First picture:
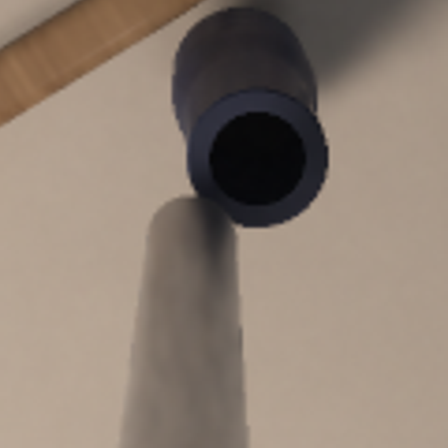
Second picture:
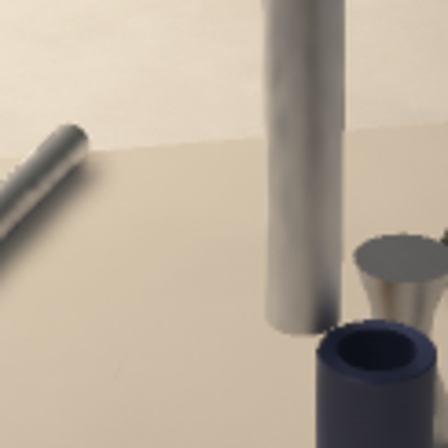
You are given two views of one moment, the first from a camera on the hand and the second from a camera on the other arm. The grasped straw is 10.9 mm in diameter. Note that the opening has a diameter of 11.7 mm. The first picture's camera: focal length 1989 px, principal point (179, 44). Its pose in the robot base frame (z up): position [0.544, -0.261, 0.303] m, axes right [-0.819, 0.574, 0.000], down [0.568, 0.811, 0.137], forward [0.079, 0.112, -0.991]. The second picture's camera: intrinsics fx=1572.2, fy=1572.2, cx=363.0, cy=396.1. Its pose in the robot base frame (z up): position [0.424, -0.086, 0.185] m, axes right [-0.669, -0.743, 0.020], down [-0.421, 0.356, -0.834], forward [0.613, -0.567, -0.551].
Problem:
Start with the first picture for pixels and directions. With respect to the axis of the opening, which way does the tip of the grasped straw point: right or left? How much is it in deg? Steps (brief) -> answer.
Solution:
Tip at (191, 239)
50 mm back along its center line: (186, 361)
If it were straight, that would be at (194, 361)
The difference has a component of 8.0 px left
At about 10.41 px/mm, that's 8.0 / 10.41 = 0.8 mm
Its back end leans asin(0.8 / 50) = 1° that way, so its tip points right
=> right, 1°

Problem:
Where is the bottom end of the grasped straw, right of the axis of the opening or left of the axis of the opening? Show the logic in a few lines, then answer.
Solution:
Tip at (191, 239), opening at (257, 159)
Gap along the axis ≈ 1.1 mm
Pushed straight in, it lands at (191, 237)
Its miss has a component of 65.9 px left
Scale that way ≈ 8.25 px/mm
Offset = 65.9 / 8.25 = 8.0 mm
=> left

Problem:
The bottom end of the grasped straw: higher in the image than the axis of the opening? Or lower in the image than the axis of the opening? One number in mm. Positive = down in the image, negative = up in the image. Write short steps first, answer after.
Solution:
Tip at (191, 239), opening at (257, 159)
Gap along the axis ≈ 1.1 mm
Pushed straight in, it lands at (191, 237)
Its miss has a component of 78.4 px down in the image
Scale that way ≈ 8.09 px/mm
Offset = 78.4 / 8.09 = 9.7 mm
=> 9.7
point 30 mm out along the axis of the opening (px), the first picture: (268, 214)
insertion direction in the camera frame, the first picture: [0.00, -0.14, 0.99]
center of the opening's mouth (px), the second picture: (377, 349)
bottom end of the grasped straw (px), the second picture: (304, 317)
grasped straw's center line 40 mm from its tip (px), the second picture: (303, 53)
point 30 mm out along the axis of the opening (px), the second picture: (382, 155)
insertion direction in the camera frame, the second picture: [-0.02, 0.83, 0.55]
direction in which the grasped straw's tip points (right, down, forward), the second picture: [-0.02, 0.84, 0.54]
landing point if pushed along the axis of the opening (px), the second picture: (304, 323)
